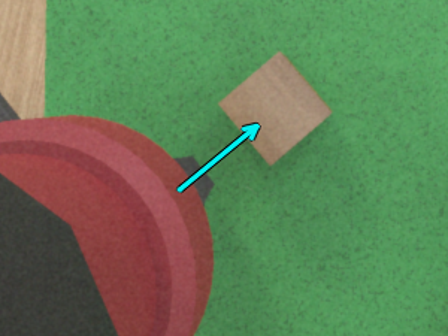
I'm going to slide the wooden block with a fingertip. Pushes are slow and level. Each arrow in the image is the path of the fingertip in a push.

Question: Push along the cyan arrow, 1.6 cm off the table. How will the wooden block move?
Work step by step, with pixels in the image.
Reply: The push goes from [179, 189] to [256, 126].
In the image, it goes mostly right.
The center of mass is at [278, 107].
The push's line passes through the center of mass.
Pushing right, through the center of mass, slides it with almost no turn.
Answer: It slides along with almost no turn.
